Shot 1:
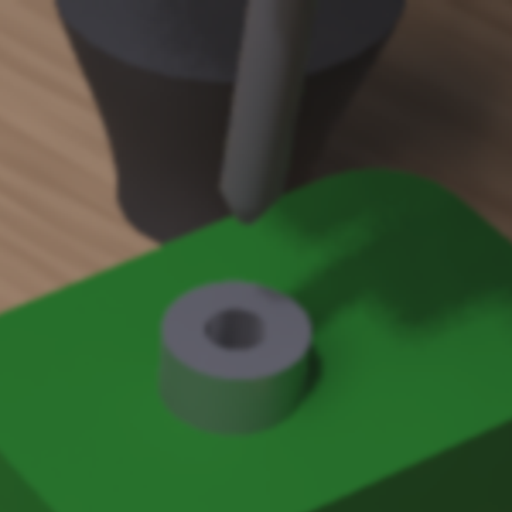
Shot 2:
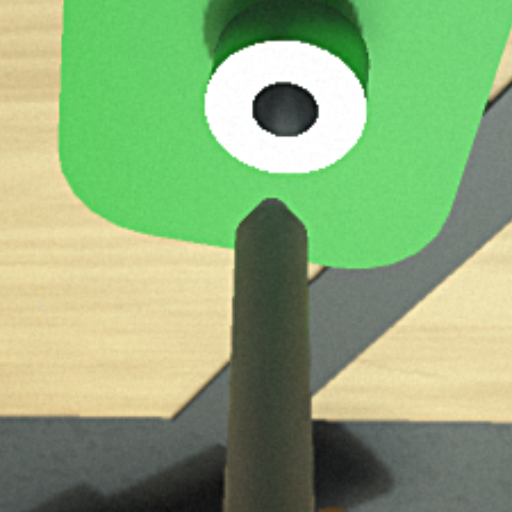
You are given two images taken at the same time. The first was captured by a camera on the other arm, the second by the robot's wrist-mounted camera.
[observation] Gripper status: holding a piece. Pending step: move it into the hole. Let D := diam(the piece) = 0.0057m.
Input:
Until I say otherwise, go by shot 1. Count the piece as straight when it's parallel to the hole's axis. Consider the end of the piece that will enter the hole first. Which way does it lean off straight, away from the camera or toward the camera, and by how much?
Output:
Away from the camera, 4°

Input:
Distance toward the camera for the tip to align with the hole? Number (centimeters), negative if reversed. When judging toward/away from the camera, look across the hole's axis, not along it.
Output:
0.00

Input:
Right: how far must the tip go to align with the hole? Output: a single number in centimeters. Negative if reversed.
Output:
-0.01

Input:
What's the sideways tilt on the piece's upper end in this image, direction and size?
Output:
Right, 3°

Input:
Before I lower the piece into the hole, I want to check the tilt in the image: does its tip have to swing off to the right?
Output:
Yes
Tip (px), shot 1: (247, 216)
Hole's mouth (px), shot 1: (236, 329)
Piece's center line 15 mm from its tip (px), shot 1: (269, 84)
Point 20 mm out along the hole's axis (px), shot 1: (252, 157)
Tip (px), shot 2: (271, 208)
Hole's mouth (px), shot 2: (284, 110)
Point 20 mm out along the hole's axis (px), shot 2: (263, 263)
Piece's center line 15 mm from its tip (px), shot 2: (270, 344)
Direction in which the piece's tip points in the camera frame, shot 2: [0.05, -0.70, 0.71]
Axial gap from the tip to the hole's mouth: 1.34 cm
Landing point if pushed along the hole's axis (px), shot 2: (285, 109)
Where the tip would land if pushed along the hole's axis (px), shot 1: (236, 329)
